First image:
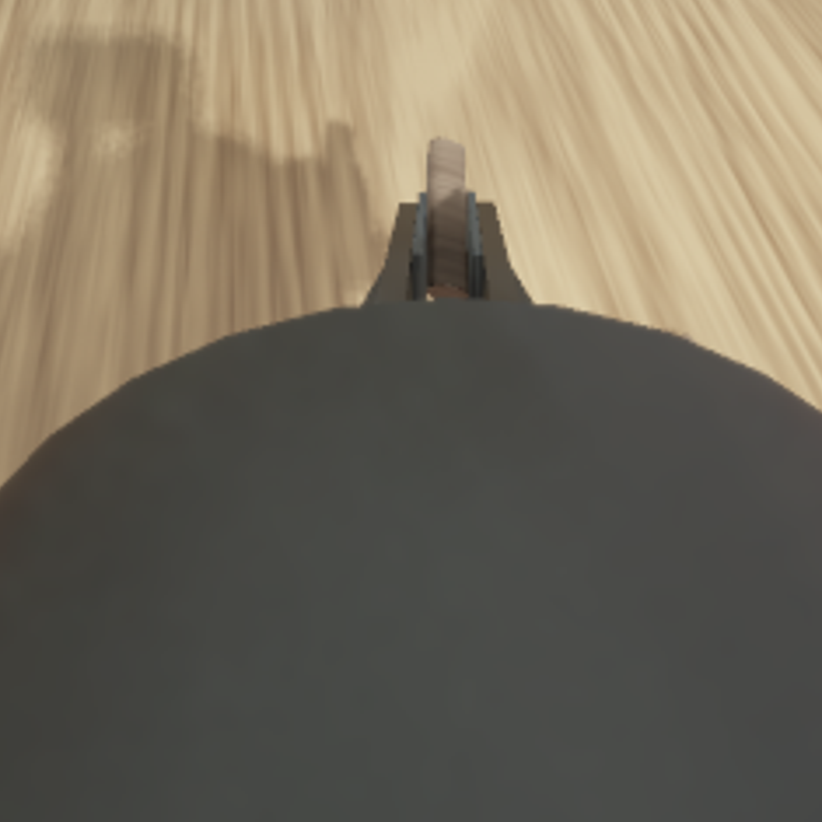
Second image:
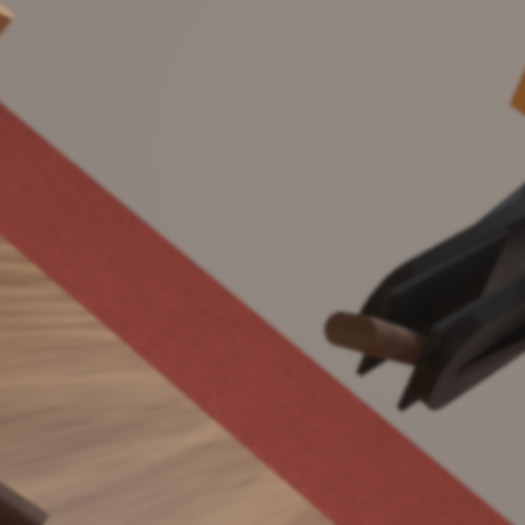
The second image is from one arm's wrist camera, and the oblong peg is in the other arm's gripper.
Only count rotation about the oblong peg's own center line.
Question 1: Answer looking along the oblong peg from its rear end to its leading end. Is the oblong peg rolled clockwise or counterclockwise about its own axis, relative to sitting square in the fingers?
Clockwise
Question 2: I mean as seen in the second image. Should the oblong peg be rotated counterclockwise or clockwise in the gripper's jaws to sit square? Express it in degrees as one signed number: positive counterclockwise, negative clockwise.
-28.9
